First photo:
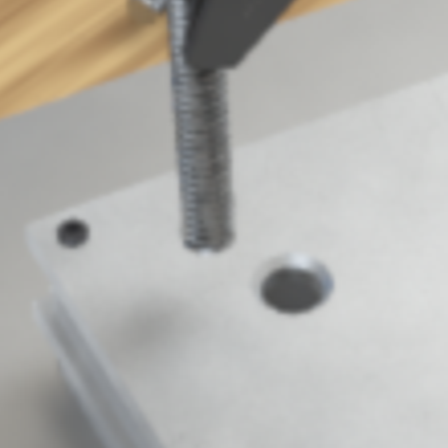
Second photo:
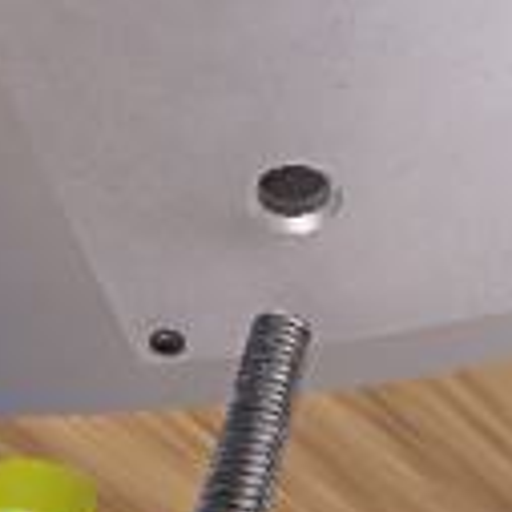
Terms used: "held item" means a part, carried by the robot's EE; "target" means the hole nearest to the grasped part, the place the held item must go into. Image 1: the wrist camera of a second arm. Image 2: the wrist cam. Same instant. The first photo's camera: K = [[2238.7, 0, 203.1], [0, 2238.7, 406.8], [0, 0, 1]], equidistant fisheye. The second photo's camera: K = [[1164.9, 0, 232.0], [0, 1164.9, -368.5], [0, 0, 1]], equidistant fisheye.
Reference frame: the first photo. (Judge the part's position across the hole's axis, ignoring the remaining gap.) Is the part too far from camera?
No

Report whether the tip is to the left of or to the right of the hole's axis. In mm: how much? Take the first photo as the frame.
12.4 mm left

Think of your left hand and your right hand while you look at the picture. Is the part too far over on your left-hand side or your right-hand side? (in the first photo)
It's too far over on the left-hand side.

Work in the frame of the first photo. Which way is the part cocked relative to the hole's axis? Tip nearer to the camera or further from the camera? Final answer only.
Nearer

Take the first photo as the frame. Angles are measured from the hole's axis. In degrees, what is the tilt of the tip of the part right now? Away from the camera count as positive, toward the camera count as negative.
-10°

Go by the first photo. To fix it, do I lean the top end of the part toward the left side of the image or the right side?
Right side

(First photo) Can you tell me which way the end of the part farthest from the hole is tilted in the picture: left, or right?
Left
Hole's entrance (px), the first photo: (292, 283)
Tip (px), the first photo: (208, 240)
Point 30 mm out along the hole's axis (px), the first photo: (297, 140)
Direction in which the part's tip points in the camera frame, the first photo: [0.05, 0.75, 0.66]
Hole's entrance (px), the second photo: (293, 199)
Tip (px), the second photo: (283, 328)
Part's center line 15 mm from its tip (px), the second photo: (257, 420)
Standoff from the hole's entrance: 11.4 mm
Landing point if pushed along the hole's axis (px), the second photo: (284, 263)
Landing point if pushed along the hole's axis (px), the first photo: (209, 292)

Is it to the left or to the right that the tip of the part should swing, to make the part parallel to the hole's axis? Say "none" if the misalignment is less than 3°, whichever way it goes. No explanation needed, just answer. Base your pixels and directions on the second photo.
Left

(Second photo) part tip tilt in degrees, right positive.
10

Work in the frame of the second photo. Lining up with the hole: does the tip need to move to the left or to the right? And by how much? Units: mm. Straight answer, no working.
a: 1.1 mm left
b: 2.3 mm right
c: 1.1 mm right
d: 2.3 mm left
c

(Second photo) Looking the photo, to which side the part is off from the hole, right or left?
Left
